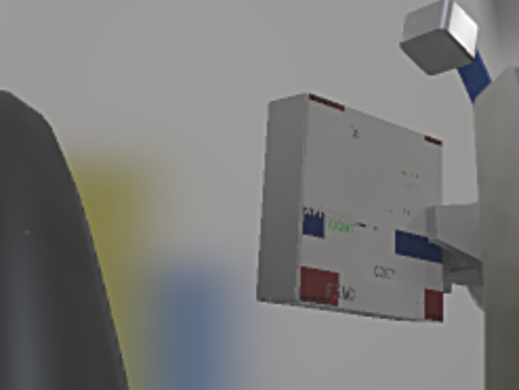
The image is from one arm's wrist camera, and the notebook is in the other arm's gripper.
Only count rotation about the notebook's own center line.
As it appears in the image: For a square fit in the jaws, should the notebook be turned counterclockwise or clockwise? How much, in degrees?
5° counterclockwise
